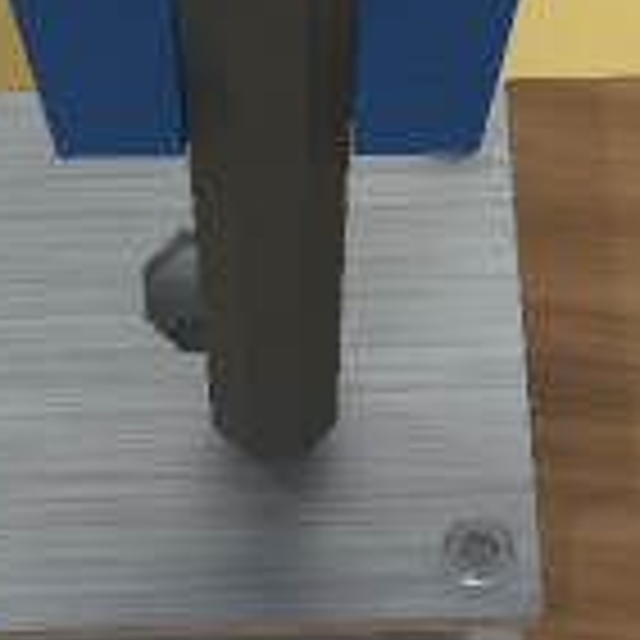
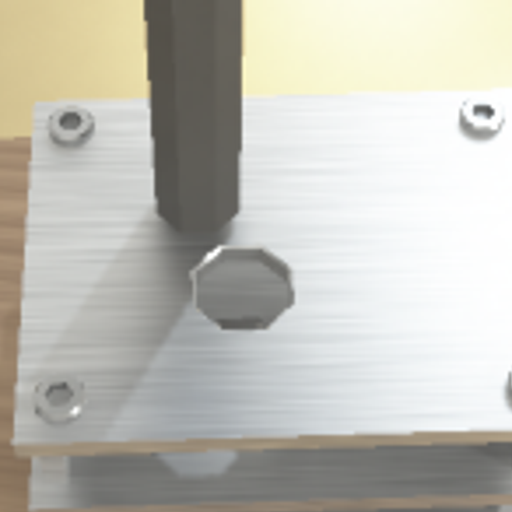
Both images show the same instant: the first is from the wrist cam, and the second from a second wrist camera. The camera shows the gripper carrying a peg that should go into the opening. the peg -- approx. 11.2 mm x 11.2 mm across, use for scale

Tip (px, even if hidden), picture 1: (274, 402)
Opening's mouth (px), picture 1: (211, 288)
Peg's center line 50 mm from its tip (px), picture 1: (268, 113)
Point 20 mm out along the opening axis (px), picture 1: (202, 181)
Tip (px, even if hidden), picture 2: (197, 201)
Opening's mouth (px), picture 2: (242, 286)
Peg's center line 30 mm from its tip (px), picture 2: (194, 50)
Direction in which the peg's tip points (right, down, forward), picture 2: [-0.01, 0.63, 0.78]
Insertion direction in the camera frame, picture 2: [-0.01, 0.62, 0.78]
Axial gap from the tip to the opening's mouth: 0.2 cm
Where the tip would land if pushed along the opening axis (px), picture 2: (198, 209)
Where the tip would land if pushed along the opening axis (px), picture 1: (274, 411)

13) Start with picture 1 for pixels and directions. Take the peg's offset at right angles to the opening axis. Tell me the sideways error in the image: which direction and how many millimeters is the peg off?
Right, 5 mm

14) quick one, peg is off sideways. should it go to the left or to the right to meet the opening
to the left

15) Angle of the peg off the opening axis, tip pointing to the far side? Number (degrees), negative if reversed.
0.4

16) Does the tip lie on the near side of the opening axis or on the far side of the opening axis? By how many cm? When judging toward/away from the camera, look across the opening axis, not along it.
Near side, 1.3 cm

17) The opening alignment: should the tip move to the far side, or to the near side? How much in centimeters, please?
Far side, 1.3 cm
